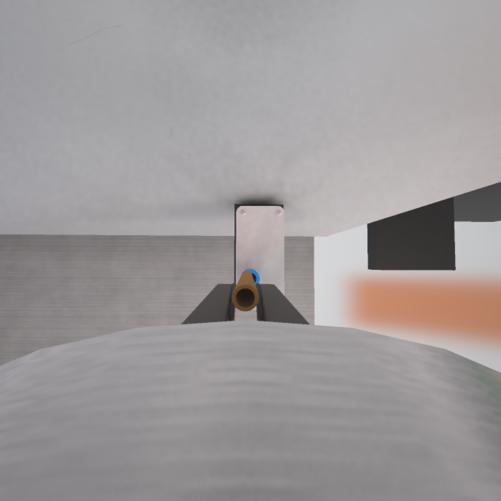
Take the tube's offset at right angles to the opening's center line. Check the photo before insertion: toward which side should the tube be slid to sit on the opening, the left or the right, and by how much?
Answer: The right, 2.8 mm
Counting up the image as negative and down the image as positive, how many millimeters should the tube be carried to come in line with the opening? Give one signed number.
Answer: +3.1 mm
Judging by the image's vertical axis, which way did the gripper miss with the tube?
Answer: Up
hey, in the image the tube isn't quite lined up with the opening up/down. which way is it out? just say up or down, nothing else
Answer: up
